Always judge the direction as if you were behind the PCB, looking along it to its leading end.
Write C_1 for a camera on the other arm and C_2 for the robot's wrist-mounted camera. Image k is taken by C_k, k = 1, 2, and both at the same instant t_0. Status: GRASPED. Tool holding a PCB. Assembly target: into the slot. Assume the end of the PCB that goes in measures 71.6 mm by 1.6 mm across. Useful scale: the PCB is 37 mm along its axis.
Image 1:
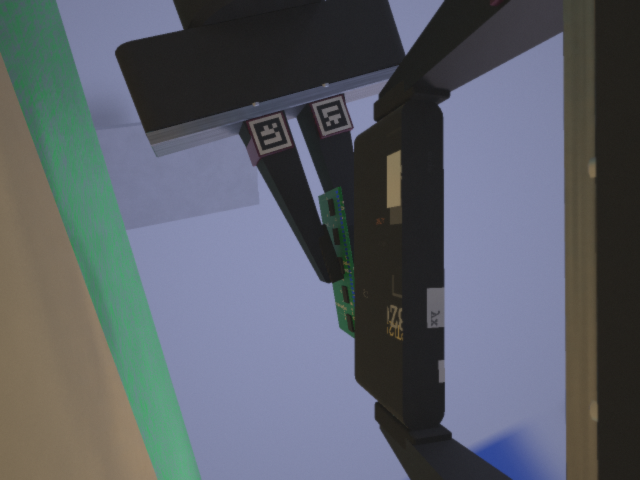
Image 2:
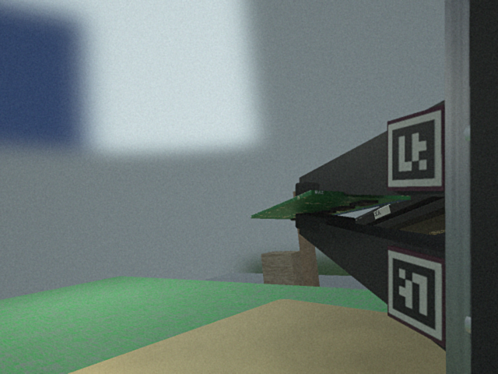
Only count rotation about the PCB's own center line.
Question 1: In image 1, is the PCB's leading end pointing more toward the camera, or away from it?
Toward
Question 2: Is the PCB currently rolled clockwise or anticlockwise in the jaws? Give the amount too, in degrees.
11° anticlockwise
